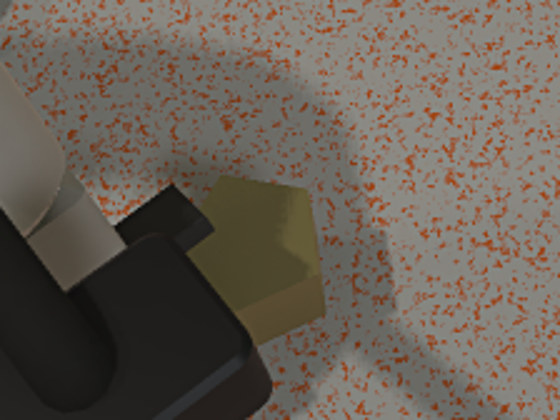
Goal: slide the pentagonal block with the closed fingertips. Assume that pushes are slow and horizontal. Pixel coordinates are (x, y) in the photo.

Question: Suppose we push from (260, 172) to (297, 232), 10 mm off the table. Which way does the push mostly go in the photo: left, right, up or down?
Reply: down

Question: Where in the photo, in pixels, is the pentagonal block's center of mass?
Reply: (258, 261)

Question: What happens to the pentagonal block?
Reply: It slides, and turns clockwise by about 20° (seen from above).
